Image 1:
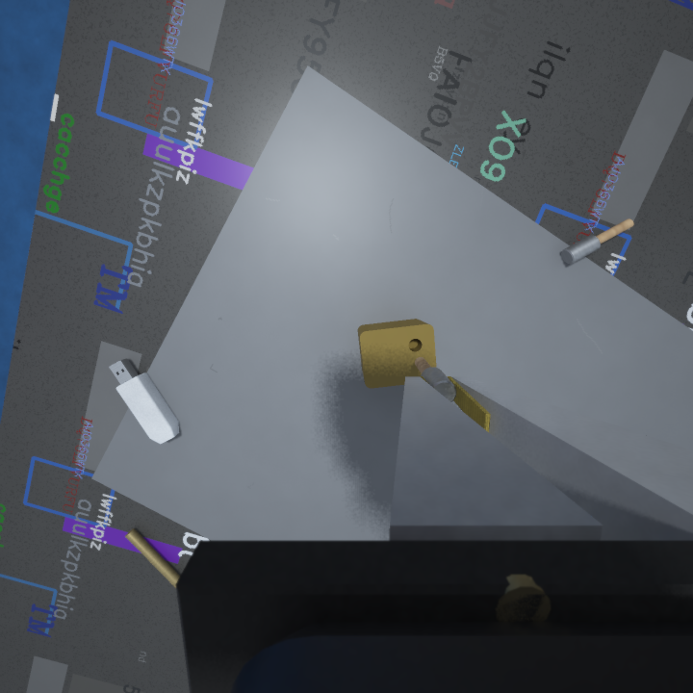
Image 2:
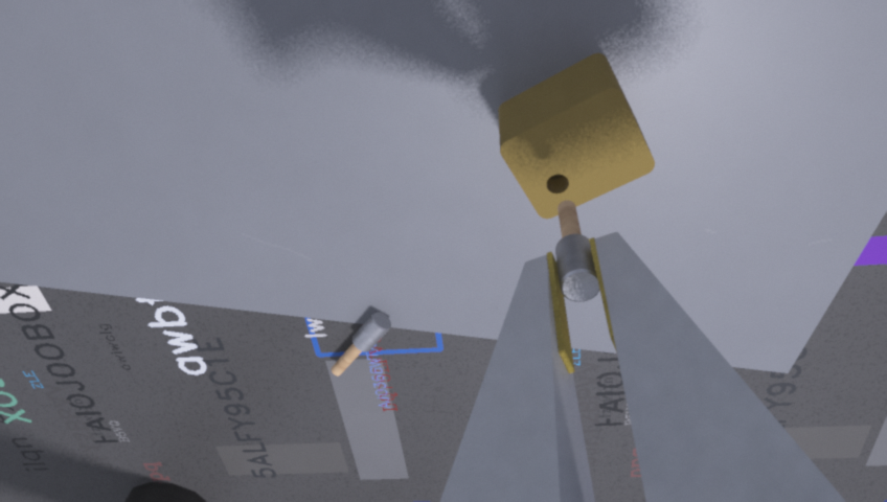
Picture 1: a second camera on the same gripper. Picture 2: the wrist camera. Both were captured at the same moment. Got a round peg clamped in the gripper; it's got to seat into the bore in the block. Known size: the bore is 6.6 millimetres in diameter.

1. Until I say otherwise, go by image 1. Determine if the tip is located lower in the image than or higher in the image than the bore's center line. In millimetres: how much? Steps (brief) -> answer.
Tip at (420, 362), bore at (415, 345)
Gap along the axis ≈ 19.8 mm
Pushed straight in, it lands at (411, 353)
Its miss has a component of 7.8 px toward the bottom of the picture
Scale that way ≈ 1.98 px/mm
Offset = 7.8 / 1.98 = 3.9 mm
Final answer: 3.9 mm lower

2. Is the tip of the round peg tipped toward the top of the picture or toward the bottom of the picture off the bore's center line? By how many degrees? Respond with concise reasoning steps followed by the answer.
Tip at (420, 362)
30 mm back along its center line: (438, 387)
If it were straight, that would be at (439, 381)
The difference has a component of 5.6 px toward the bottom of the picture
At about 2.76 px/mm, that's 5.6 / 2.76 = 2.0 mm
Its back end leans asin(2.0 / 30) = 4° that way, so its tip points toward the top of the picture
Final answer: 4° up

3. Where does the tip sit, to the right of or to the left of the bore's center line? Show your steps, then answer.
Tip at (420, 362), bore at (415, 345)
Gap along the axis ≈ 19.8 mm
Pushed straight in, it lands at (411, 353)
Its miss has a component of 3.9 px left
Scale that way ≈ 2.01 px/mm
Offset = 3.9 / 2.01 = 1.9 mm
Final answer: left

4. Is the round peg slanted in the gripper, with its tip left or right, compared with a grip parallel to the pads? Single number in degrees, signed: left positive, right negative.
0
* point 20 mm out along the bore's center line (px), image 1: (425, 353)
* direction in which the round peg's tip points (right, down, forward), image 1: [0.01, -0.24, 0.97]
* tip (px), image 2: (566, 207)
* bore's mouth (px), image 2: (557, 184)
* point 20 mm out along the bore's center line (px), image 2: (564, 222)
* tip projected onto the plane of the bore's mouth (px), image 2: (559, 170)
